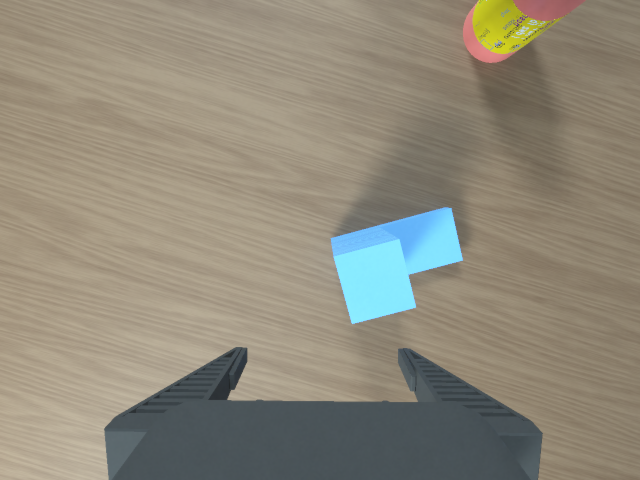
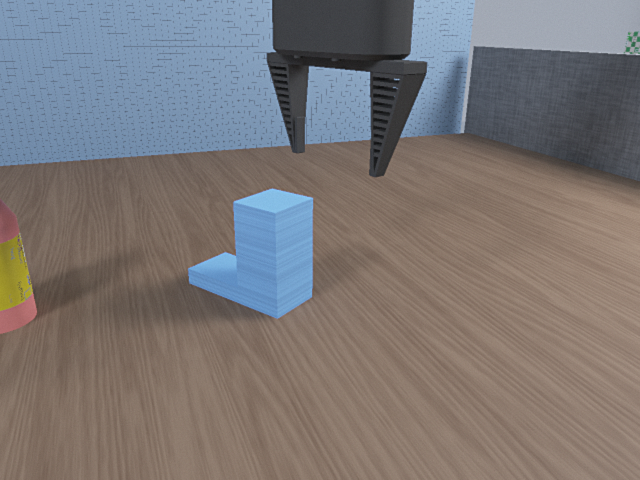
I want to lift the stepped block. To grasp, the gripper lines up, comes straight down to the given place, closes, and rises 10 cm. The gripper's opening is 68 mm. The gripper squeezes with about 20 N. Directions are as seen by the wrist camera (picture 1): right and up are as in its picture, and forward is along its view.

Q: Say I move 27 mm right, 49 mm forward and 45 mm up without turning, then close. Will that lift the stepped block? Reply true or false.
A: true

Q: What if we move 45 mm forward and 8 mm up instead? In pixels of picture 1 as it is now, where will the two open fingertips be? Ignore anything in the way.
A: [264, 315] and [380, 316]

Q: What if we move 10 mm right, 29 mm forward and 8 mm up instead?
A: [278, 320] and [404, 321]

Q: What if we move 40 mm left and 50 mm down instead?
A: [159, 464] and [309, 466]

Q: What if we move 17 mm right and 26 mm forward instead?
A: [290, 337] and [418, 338]

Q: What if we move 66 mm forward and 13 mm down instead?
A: [269, 340] and [374, 341]

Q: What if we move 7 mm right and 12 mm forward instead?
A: [266, 345] and [405, 347]

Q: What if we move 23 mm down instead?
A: [247, 405] and [397, 406]

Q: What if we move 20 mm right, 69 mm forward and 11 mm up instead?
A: [300, 302] and [404, 302]
